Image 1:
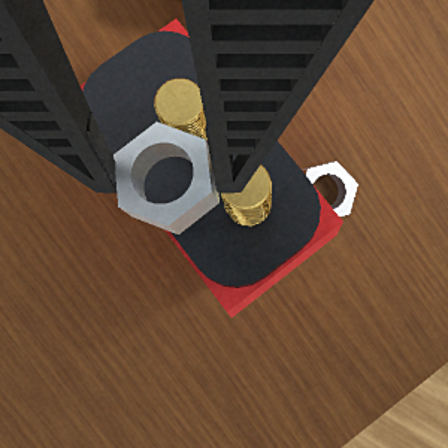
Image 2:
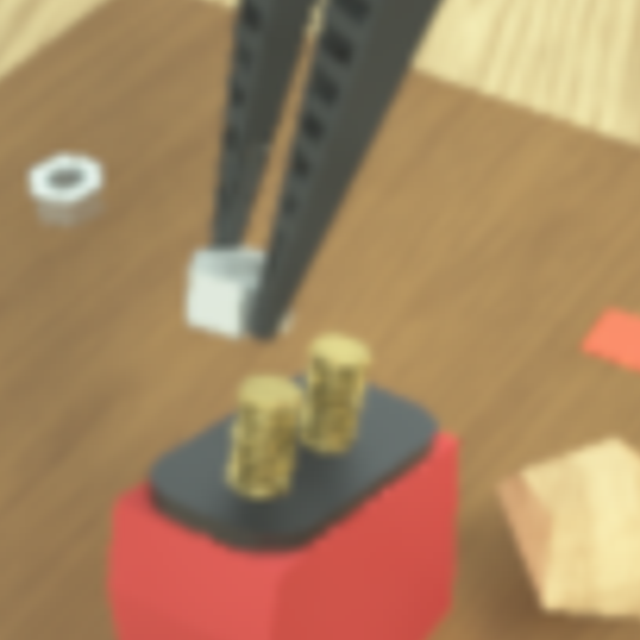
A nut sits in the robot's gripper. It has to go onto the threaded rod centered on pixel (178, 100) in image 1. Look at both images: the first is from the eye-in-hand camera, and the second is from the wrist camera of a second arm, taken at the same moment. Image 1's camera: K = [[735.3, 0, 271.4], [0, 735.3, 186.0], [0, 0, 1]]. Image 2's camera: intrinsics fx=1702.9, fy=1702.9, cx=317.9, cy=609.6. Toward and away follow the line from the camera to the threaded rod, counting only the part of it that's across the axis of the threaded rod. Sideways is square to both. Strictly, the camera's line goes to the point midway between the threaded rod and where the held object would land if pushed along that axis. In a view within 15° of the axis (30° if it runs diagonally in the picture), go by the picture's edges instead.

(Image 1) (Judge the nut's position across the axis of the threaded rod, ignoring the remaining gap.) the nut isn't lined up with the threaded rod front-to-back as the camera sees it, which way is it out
forward, toward the camera

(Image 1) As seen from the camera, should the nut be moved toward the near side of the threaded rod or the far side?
far

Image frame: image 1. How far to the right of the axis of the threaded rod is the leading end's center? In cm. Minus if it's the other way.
-0.84

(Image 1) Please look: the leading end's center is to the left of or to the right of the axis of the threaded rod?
left
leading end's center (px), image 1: [173, 185]
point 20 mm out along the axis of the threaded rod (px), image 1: [167, 66]
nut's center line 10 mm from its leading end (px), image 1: [162, 173]
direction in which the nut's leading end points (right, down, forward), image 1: [0.09, 0.24, 0.97]
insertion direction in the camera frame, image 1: [0.00, 0.24, 0.97]
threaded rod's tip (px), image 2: [340, 348]
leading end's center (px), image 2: [240, 318]
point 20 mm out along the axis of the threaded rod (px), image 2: [356, 254]
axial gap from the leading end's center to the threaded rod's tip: 0.73 cm
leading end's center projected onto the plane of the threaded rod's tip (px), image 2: [235, 352]
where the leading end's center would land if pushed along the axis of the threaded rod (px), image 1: [177, 193]

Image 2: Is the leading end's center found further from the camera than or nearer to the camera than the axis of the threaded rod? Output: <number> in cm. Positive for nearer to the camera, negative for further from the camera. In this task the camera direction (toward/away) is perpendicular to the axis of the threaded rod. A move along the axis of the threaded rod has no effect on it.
0.90

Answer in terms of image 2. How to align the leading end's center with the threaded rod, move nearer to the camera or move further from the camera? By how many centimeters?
further, 0.90 cm
